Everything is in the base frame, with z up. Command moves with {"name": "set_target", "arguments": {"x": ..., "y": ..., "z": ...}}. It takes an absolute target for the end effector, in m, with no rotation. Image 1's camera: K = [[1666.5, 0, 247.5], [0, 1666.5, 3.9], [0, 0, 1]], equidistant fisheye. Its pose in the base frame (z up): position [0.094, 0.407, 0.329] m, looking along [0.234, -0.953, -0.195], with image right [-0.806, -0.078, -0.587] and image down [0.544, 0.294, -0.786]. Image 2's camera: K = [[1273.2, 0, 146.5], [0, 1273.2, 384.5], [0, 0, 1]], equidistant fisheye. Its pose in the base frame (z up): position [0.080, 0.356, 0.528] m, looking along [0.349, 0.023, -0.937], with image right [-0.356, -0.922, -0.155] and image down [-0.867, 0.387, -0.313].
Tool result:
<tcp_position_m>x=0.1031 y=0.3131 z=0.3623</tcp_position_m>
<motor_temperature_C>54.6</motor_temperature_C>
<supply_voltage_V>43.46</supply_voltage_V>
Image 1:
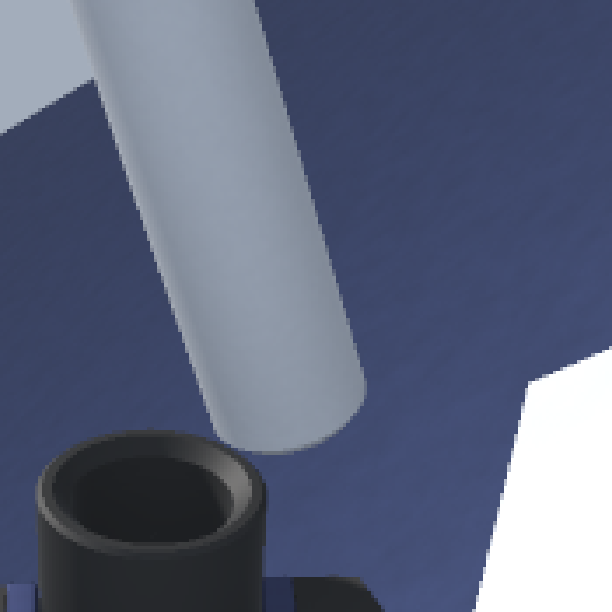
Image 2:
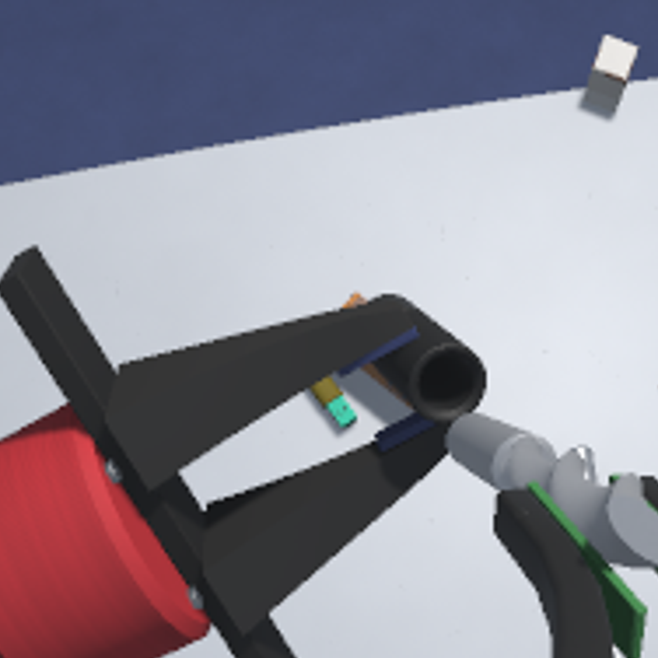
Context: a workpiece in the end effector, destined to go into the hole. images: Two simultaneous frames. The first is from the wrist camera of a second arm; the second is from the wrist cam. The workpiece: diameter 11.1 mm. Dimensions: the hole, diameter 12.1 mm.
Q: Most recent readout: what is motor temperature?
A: 54.6 C

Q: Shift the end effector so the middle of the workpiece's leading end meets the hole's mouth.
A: {"name": "set_target", "arguments": {"x": 0.1154, "y": 0.3127, "z": 0.3627}}

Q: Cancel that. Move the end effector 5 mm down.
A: {"name": "set_target", "arguments": {"x": 0.1031, "y": 0.3131, "z": 0.3573}}
